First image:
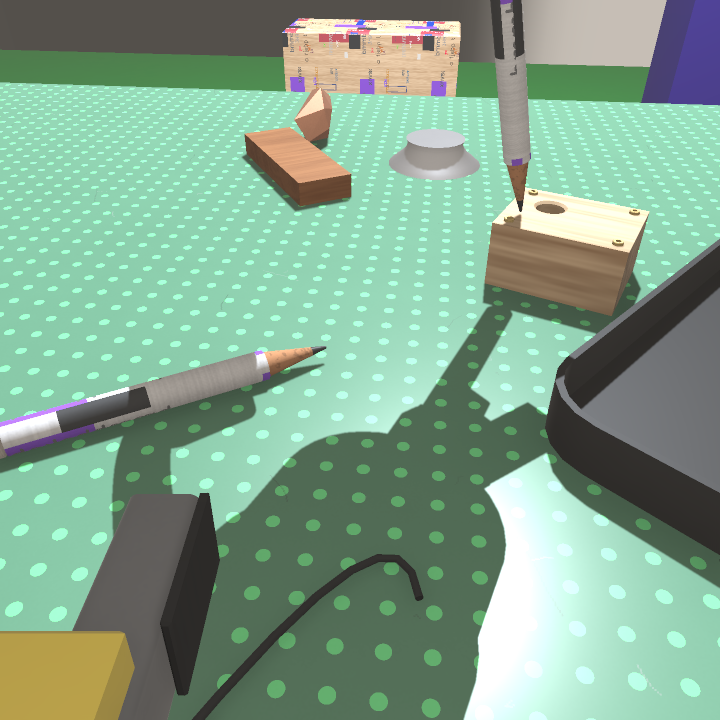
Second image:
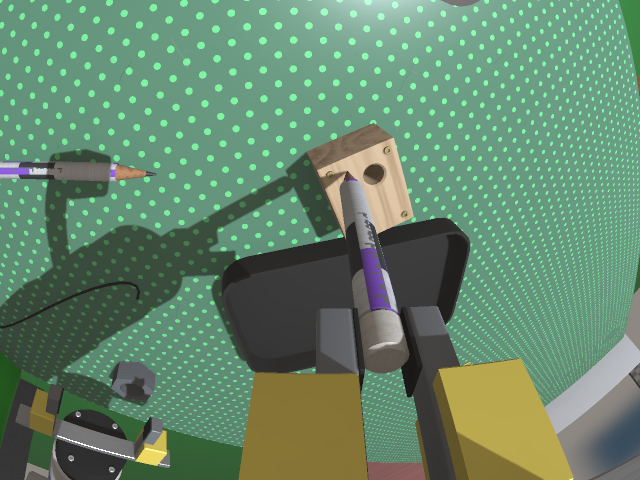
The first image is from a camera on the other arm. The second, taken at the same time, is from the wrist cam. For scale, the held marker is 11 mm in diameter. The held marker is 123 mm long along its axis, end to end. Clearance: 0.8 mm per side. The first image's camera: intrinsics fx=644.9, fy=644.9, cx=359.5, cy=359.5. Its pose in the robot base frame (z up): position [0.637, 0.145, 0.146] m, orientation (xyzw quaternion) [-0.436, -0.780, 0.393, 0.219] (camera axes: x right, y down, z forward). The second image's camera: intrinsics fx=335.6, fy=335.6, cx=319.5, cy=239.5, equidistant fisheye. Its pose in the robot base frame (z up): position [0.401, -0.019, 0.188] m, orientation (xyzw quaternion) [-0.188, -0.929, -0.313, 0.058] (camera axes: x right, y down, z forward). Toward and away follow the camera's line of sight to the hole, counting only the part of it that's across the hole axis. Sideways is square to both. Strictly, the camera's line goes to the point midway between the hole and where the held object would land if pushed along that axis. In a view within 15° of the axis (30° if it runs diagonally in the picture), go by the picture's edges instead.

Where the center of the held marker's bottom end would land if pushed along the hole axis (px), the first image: (520, 213)
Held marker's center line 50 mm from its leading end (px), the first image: (512, 97)
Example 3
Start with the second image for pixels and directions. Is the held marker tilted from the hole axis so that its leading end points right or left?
Right
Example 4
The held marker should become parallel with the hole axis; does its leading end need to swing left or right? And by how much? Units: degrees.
Left, 7 degrees
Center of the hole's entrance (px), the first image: (550, 207)
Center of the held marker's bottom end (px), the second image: (347, 172)
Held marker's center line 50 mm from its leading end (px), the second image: (356, 213)
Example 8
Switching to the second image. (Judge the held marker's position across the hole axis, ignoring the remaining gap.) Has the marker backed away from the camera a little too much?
No
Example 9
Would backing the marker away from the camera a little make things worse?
No
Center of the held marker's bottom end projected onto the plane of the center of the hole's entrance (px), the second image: (346, 171)
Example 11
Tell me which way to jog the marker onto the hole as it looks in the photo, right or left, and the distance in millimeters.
Right, 10.2 millimeters
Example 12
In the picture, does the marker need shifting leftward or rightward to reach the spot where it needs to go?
It needs shifting rightward.
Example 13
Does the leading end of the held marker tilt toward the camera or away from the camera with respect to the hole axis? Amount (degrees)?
Away, 12 degrees
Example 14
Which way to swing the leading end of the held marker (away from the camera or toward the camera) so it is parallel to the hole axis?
Toward
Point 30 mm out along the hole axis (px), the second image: (396, 200)
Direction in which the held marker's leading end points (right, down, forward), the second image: [0.00, -0.51, 0.86]
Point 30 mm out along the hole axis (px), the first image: (563, 139)
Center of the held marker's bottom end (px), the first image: (520, 211)
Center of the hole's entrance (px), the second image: (374, 175)
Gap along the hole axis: 1.2 mm
